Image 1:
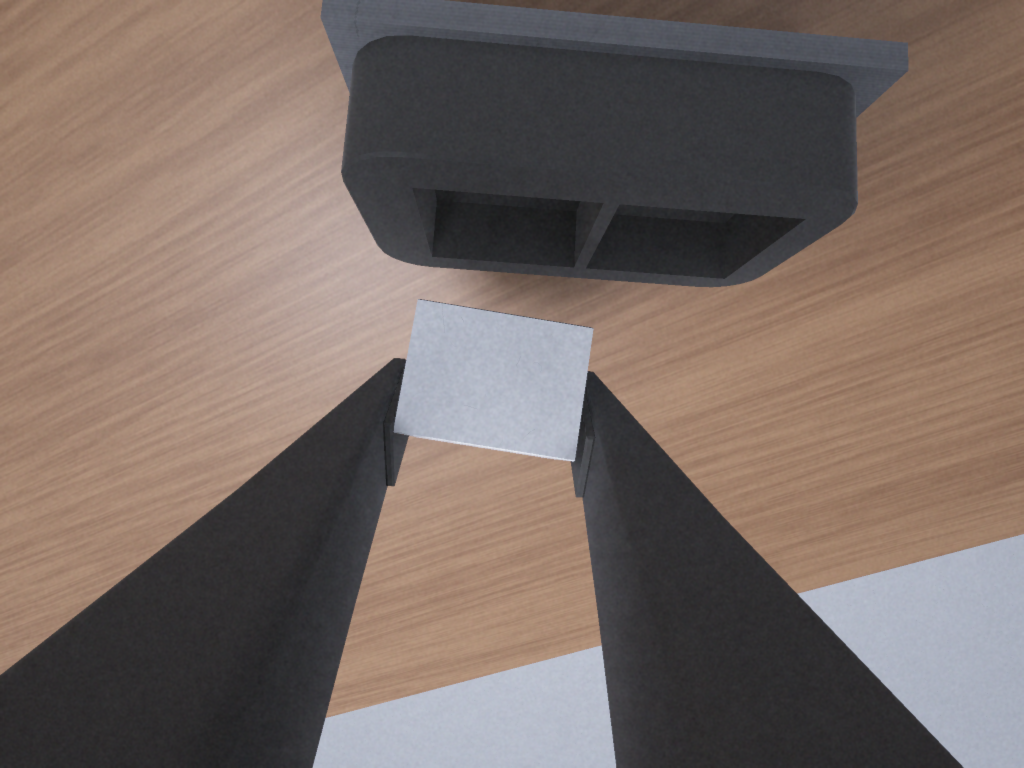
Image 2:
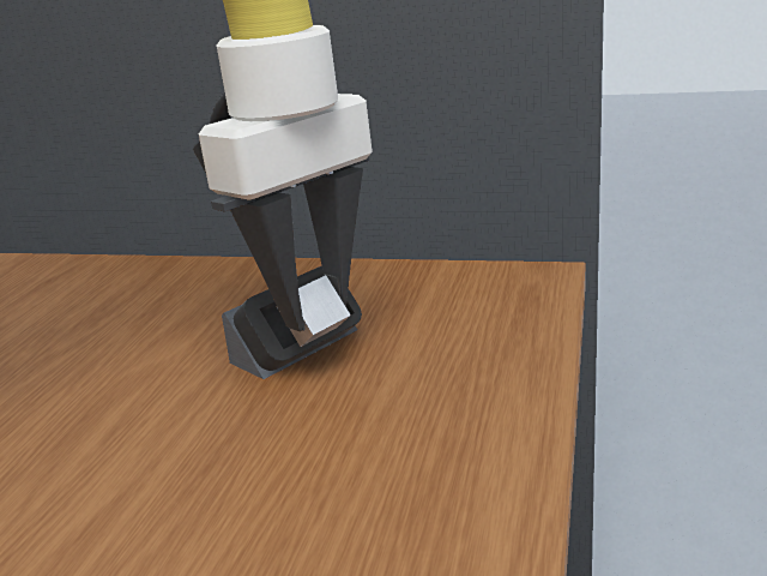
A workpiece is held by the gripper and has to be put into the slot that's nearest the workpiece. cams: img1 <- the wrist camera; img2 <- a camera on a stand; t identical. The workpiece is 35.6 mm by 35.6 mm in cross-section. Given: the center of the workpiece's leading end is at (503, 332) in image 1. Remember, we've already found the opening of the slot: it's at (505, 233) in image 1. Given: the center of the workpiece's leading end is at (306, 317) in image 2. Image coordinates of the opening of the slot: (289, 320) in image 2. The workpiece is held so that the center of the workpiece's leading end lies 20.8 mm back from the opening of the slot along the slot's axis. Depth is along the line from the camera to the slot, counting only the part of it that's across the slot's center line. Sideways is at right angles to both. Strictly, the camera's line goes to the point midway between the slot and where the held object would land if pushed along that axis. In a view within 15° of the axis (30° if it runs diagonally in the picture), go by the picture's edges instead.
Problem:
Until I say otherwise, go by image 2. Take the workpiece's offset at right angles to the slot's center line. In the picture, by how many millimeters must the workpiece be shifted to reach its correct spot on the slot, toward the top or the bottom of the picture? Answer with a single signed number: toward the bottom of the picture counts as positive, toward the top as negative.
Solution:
-7.5 mm
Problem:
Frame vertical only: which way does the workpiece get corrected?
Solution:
Toward the top
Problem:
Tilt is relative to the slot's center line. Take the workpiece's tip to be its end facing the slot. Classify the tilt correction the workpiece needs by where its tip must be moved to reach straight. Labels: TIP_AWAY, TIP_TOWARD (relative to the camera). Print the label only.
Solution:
TIP_TOWARD
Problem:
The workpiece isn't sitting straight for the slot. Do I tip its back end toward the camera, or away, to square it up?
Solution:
Away
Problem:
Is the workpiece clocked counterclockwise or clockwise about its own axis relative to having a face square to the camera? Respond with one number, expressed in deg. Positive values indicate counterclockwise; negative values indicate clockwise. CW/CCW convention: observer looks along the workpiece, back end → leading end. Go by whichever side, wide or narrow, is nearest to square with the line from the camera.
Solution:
-16
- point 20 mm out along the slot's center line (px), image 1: (499, 320)
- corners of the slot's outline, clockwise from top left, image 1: (412, 187), (603, 203), (573, 267), (432, 256)
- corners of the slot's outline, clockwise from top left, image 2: (259, 308), (295, 292), (318, 331), (283, 349)
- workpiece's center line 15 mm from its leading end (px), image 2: (314, 310)
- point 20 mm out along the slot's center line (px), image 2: (300, 310)
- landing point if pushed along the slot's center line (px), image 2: (295, 327)
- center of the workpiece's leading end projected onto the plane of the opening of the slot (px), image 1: (509, 246)
